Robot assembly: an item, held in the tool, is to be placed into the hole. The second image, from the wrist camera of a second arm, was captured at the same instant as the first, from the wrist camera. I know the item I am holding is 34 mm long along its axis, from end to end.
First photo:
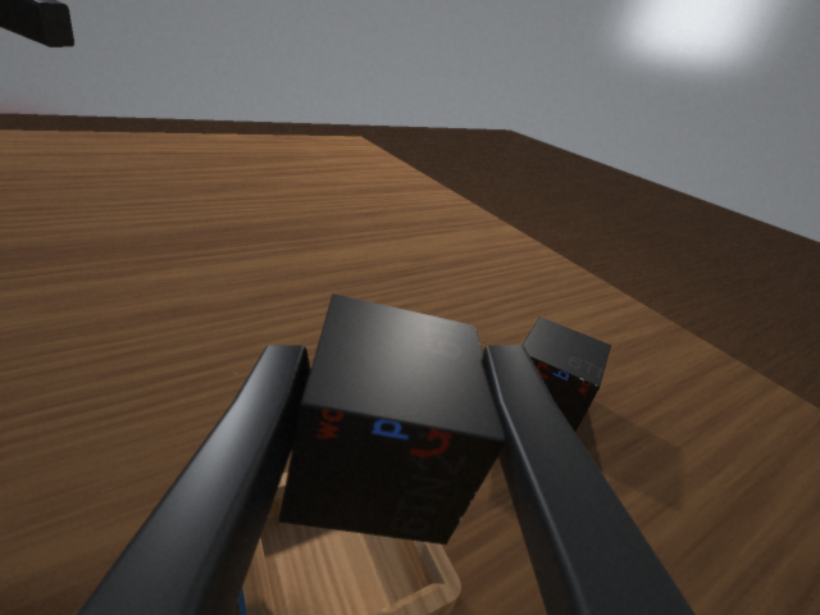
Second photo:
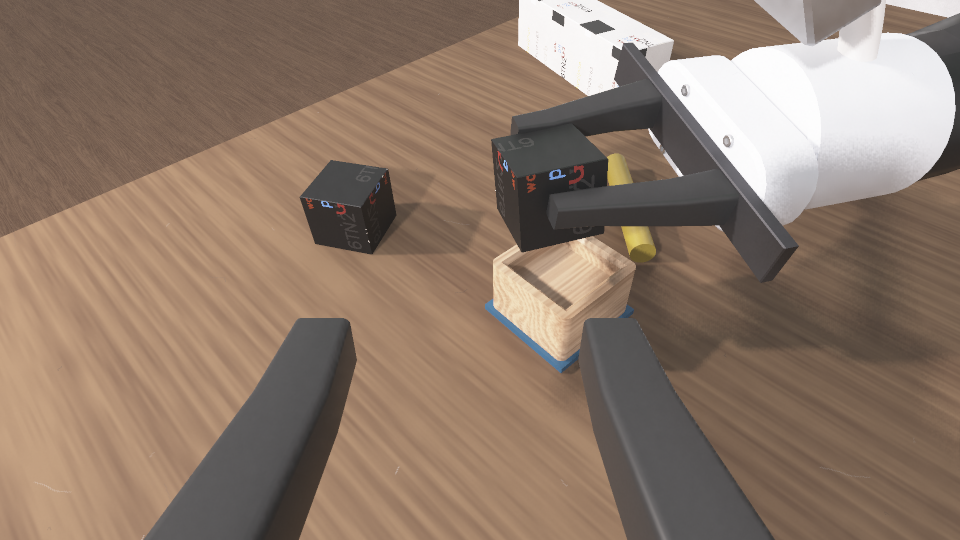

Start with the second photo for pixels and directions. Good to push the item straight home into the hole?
Not yet. Tilt the item's back end 5 deg right and 6 deg to the near side, pivoting on its leading end. Twist it 26 deg counterclockwise, as seen from its back end. Shift the item 0.0087 m right and 0.0020 m to the near side. Then push it straight in.
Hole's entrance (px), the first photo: (340, 539)
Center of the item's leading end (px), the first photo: (370, 462)
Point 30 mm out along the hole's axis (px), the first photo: (346, 468)
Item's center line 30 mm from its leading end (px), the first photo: (401, 371)
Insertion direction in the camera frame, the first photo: [-0.14, 0.82, 0.55]
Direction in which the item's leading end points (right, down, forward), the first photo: [-0.27, 0.82, 0.50]
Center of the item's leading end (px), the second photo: (548, 221)
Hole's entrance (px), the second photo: (563, 263)
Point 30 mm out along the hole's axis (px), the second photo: (569, 212)
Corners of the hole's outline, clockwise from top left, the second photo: (507, 262), (561, 226), (620, 265), (566, 306)
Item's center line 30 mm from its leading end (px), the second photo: (546, 157)
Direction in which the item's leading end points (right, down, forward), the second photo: [0.09, 0.78, 0.62]
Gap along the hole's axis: 0.0229 m
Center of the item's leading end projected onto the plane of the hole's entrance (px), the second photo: (545, 259)
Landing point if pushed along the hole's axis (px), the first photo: (363, 513)
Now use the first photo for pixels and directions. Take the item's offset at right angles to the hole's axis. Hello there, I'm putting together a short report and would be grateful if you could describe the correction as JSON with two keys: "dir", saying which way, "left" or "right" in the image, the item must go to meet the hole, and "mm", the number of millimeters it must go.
{"dir": "left", "mm": 5.4}
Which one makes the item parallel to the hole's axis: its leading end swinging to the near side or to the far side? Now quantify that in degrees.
Far side, 2 deg
